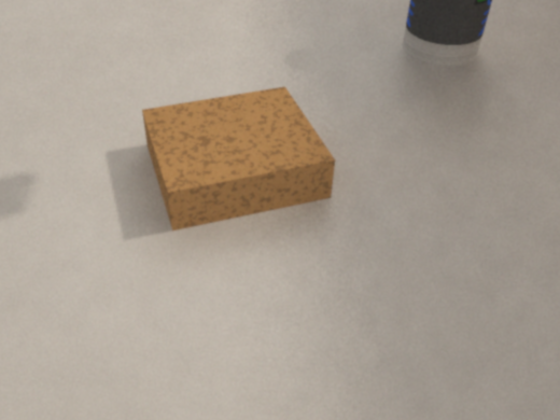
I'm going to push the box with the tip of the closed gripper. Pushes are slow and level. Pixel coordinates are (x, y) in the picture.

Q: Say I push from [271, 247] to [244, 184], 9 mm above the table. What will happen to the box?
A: It slides along with almost no turn.
